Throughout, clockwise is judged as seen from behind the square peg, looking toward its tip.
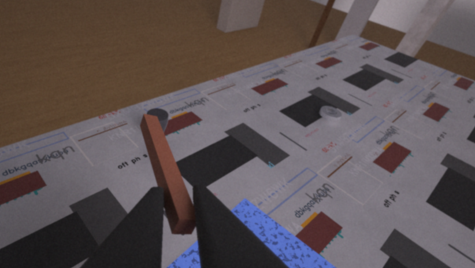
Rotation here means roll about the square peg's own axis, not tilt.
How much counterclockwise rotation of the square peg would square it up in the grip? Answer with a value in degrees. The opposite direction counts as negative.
+22
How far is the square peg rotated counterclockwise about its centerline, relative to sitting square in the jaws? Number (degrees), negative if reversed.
-22
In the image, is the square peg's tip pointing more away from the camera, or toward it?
away
